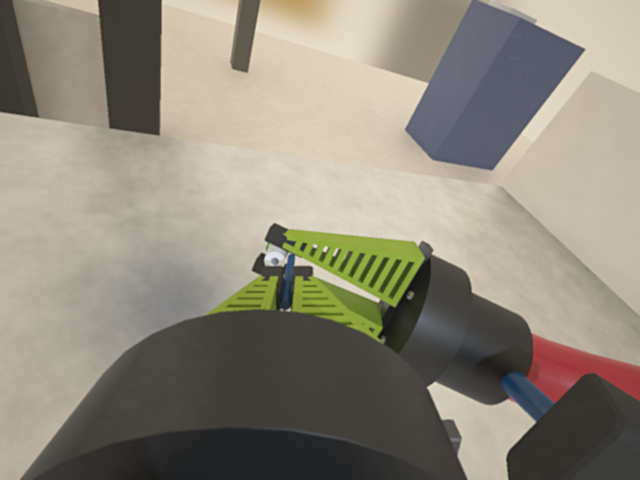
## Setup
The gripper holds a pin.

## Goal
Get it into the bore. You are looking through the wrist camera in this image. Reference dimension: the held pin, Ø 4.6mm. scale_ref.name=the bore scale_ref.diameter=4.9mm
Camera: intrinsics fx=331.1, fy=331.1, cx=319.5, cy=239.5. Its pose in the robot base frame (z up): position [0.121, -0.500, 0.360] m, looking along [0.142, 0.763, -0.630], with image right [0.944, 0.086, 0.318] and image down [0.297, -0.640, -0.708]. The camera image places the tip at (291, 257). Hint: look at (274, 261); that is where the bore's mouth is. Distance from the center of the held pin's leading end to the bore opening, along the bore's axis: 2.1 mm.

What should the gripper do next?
Shift the pin 9.2 mm to the left and 5.2 mm away from the viewer. Then guide it straight in.
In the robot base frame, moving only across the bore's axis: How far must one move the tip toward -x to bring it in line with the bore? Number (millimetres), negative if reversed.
+8.4
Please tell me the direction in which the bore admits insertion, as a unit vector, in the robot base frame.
[0.00, 0.93, -0.36]
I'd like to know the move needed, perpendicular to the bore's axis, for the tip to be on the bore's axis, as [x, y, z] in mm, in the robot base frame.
[-8.4, -2.3, -6.0]
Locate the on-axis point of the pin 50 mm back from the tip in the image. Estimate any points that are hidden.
(285, 299)
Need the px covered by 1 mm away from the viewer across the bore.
1.5
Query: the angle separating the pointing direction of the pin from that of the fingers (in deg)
2°
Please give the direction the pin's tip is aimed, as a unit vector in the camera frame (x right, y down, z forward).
[-0.03, -0.32, 0.95]
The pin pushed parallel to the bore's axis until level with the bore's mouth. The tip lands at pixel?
(291, 256)
